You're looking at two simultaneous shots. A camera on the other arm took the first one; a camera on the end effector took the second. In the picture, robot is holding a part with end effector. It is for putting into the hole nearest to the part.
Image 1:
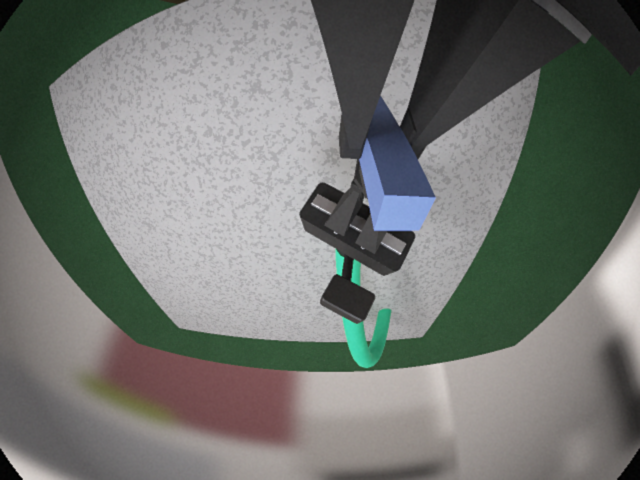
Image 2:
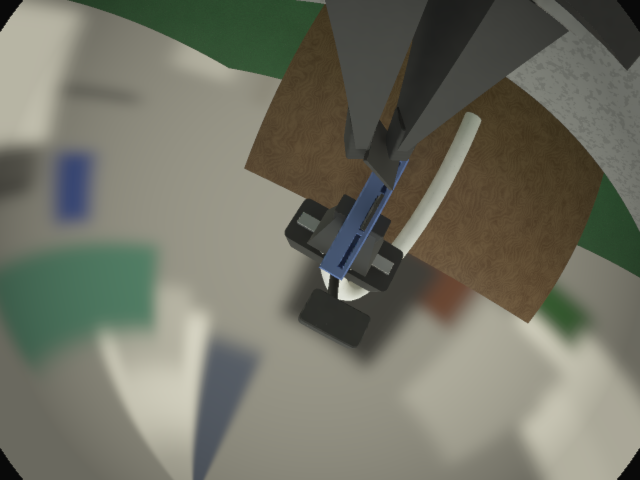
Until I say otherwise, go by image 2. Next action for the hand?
Swing the part's back end 29° right and 17° toward the bottom of the picture, pivoting on its leading end. Turn it 16° clockwise, as seen from its back end. Shift the part 1.6 mm right and 2.3 mm toward the top of the picture. Then guide it straight in.
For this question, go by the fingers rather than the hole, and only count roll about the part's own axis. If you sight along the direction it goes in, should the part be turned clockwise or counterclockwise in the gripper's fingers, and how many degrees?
Counterclockwise, 24 degrees
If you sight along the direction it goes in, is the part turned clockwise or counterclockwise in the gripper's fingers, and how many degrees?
Clockwise, 24 degrees
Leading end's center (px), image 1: (356, 166)
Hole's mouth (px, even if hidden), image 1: (360, 129)
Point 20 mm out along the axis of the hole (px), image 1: (357, 156)
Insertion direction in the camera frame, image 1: [0.01, -0.57, -0.82]
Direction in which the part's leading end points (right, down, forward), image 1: [-0.56, -0.46, -0.69]
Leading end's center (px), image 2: (395, 171)
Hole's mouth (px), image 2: (391, 176)
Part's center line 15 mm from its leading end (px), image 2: (385, 157)
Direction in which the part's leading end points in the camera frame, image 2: [0.59, 0.24, 0.77]
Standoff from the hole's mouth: 26.6 mm
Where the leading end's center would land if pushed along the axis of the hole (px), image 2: (388, 179)
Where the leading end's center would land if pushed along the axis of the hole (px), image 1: (361, 132)
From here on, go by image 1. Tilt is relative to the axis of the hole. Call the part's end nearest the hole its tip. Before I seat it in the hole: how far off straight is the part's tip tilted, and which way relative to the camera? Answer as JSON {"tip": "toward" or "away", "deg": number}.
{"tip": "toward", "deg": 9}
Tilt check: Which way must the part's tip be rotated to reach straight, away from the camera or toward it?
The tip must be rotated 9° away from the camera.
